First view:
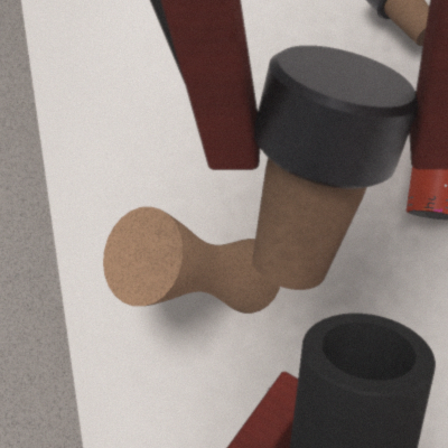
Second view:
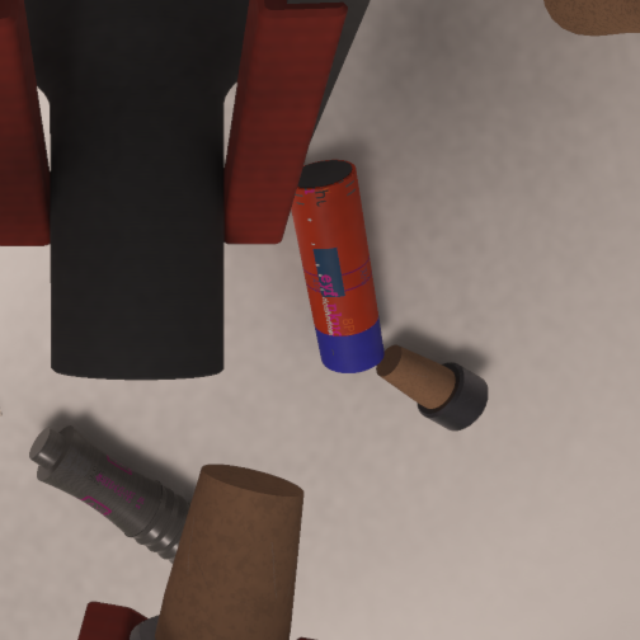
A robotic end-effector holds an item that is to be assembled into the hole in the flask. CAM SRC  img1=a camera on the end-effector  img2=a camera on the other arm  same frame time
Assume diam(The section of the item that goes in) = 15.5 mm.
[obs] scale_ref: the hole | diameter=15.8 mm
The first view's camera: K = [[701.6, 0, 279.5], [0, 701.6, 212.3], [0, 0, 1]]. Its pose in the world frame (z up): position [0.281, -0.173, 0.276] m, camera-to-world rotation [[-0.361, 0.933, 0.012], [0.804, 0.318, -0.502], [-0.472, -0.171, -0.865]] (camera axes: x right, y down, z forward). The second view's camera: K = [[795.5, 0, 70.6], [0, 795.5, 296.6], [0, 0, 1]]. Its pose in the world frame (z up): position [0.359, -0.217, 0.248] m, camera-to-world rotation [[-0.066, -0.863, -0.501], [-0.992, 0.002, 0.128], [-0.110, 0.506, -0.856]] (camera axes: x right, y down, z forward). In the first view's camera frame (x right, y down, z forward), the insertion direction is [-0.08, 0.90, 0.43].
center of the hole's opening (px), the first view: (368, 349)
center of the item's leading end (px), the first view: (289, 265)
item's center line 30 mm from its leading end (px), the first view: (338, 100)
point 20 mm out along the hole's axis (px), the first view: (386, 244)
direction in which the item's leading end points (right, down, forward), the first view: [-0.23, 0.82, 0.53]
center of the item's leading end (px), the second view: (252, 479)
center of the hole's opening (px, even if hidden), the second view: (136, 370)
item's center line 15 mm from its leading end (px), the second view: (228, 599)
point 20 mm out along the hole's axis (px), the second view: (137, 523)
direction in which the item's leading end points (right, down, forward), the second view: [0.18, -0.98, -0.03]
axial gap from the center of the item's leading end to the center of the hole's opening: 13 mm
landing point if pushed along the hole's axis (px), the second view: (252, 375)
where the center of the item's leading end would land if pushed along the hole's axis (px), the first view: (282, 328)
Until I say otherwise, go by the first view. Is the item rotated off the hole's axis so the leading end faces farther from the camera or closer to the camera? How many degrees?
farther, 6°
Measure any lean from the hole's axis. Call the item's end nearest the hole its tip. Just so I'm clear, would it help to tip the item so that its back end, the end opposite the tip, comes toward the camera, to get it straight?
No
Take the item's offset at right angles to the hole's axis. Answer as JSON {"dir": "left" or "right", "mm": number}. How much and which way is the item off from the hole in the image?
{"dir": "left", "mm": 15}
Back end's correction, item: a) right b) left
b
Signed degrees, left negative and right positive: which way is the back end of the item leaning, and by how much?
+9°
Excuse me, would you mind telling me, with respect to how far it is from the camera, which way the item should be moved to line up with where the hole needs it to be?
Nearer the camera
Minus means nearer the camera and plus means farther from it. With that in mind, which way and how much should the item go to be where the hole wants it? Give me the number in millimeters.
-2 mm
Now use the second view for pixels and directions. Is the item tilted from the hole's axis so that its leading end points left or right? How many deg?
right, 11°
